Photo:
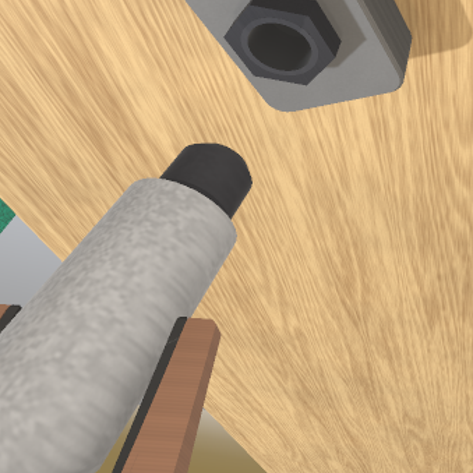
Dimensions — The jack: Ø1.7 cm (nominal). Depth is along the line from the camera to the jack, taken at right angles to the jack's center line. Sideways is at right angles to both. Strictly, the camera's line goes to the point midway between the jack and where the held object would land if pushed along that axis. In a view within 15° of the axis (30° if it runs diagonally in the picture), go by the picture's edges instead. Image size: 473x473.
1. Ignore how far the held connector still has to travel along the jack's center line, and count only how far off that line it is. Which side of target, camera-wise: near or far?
Far.
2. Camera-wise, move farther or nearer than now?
Nearer
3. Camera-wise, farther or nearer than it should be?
Farther
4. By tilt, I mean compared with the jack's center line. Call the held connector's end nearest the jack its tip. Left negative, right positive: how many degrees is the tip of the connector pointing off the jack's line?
8.8°
